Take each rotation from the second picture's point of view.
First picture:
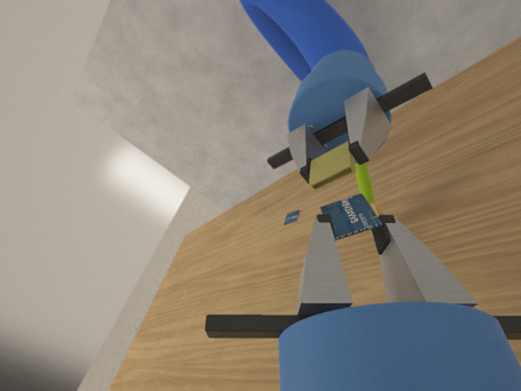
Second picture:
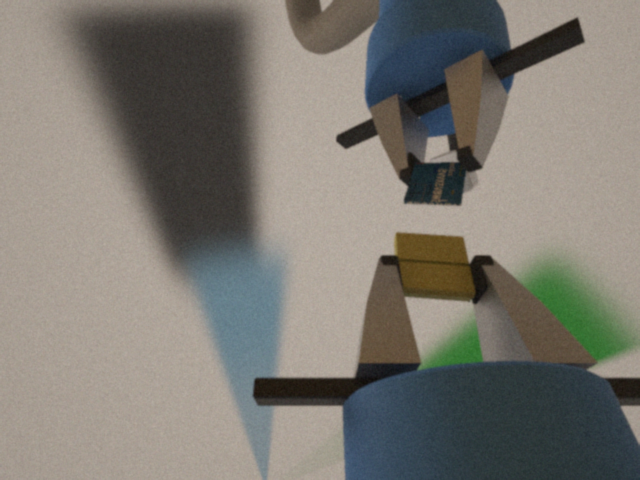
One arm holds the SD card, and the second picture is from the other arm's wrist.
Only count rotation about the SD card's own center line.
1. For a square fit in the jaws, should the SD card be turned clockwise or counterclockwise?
counterclockwise
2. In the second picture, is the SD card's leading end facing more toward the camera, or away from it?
toward
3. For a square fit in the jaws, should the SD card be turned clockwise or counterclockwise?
counterclockwise
